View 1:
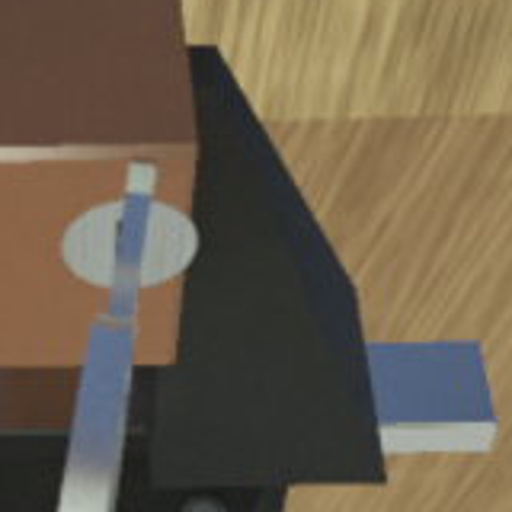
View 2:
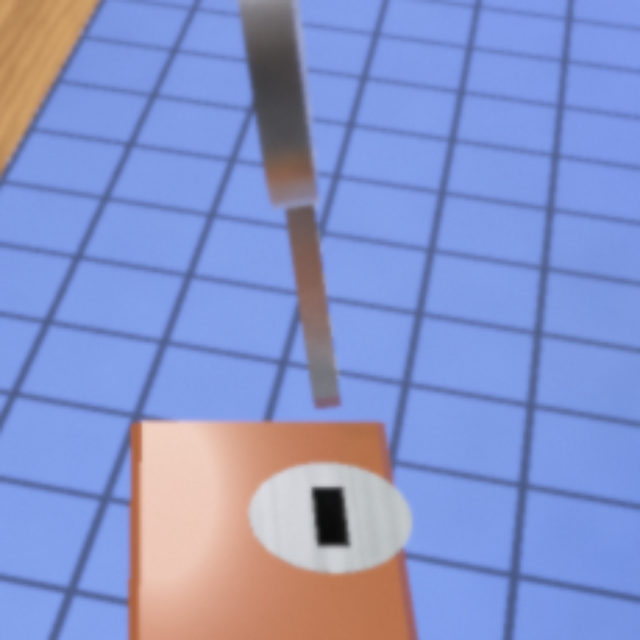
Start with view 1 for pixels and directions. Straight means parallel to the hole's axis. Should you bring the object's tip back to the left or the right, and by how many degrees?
The left, 10.1°
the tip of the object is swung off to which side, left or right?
right
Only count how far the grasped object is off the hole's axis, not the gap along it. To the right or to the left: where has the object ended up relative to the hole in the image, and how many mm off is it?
To the right, 1.9 mm
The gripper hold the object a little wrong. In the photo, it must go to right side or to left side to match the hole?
Left side
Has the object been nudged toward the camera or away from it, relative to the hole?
Toward it
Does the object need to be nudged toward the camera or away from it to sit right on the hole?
Away from it
